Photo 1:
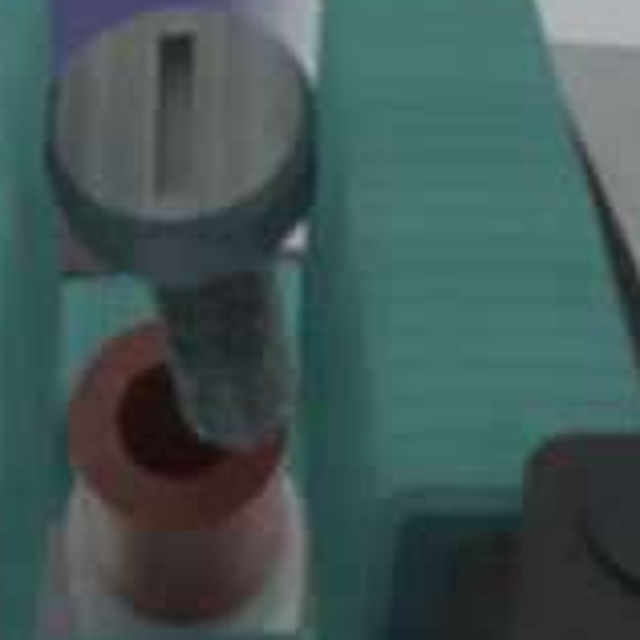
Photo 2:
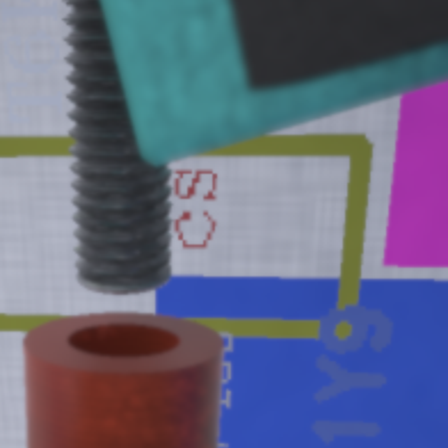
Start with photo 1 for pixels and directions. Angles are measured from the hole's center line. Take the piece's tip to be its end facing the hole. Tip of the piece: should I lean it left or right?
Left.
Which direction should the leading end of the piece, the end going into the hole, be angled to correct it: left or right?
left
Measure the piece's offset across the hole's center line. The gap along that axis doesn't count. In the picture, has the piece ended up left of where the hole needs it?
No
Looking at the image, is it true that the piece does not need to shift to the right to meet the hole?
Yes
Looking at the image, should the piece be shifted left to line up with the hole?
Yes
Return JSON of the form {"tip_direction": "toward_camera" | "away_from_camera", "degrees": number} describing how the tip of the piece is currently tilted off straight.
{"tip_direction": "toward_camera", "degrees": 2}
